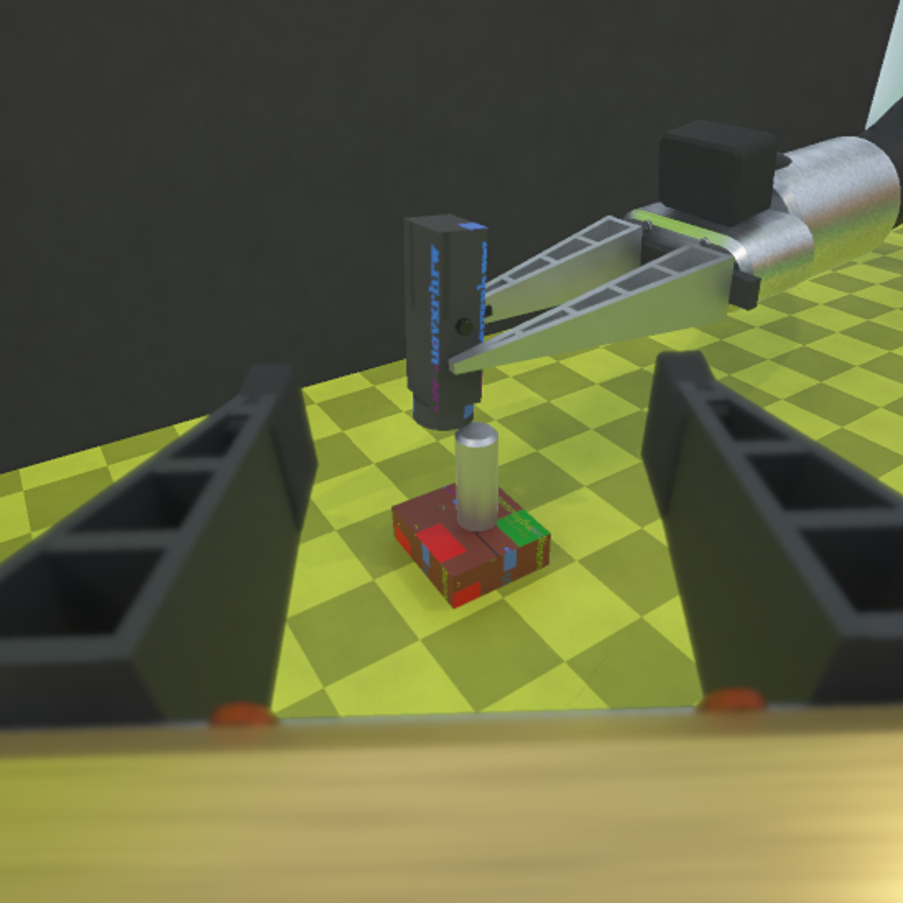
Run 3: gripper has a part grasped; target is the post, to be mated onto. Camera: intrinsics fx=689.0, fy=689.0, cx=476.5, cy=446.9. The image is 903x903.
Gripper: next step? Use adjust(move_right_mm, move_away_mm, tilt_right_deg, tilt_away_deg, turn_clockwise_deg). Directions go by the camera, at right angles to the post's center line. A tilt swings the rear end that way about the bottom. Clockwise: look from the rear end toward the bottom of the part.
adjust(13.1, -8.2, -2, -4, 0)
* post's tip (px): x=476, y=430
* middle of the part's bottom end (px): x=443, y=417
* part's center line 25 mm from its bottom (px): x=443, y=359
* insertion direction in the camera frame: [0.01, 0.84, 0.55]
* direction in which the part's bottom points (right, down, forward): [-0.03, 0.87, 0.49]
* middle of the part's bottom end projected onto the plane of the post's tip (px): x=443, y=421
